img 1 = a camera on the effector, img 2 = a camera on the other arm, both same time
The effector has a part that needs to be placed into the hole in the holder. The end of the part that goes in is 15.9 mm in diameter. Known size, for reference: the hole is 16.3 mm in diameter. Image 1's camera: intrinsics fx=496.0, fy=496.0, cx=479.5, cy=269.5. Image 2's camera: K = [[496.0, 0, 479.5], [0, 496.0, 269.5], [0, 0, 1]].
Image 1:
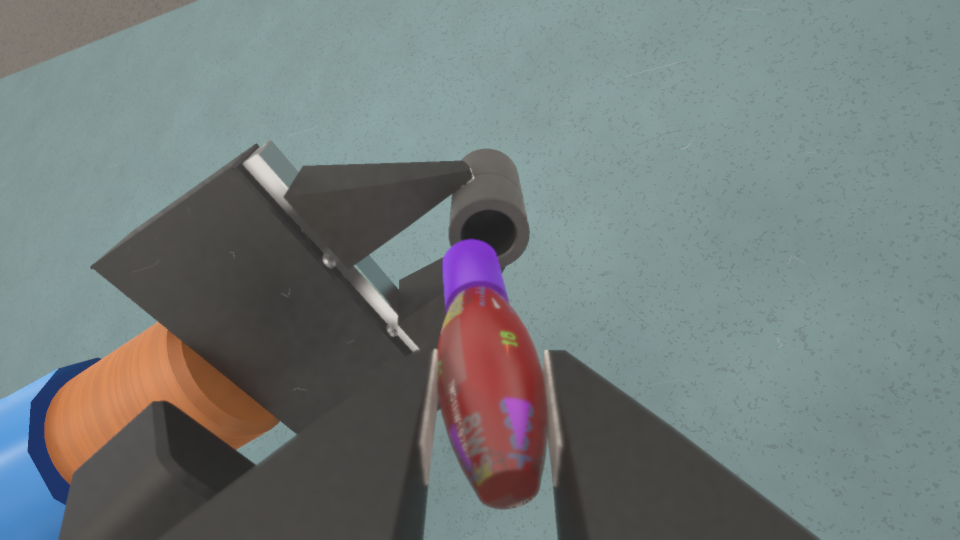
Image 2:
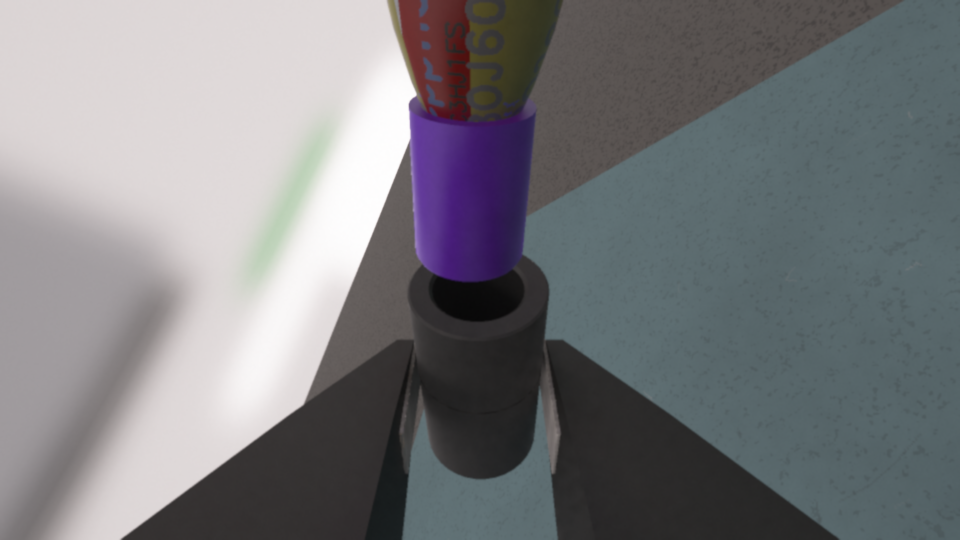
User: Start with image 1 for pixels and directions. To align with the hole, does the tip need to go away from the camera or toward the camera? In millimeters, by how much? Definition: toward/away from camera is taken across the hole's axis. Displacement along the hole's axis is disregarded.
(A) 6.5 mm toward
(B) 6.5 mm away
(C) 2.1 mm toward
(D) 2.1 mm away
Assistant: C
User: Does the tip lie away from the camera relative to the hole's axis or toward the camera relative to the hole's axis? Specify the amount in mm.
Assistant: Away, 2.1 mm
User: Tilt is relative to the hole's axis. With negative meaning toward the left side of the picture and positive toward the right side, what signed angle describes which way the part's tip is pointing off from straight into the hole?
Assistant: -5.4°
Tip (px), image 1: (470, 263)
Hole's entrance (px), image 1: (489, 235)
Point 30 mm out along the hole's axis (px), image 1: (491, 291)
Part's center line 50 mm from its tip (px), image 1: (491, 390)
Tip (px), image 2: (469, 251)
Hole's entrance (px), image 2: (478, 285)
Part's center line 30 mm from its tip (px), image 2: (473, 32)
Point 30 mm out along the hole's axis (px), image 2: (474, 122)
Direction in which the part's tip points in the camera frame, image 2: [-0.03, 0.81, 0.58]
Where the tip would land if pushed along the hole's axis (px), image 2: (471, 310)
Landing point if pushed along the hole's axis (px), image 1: (470, 242)
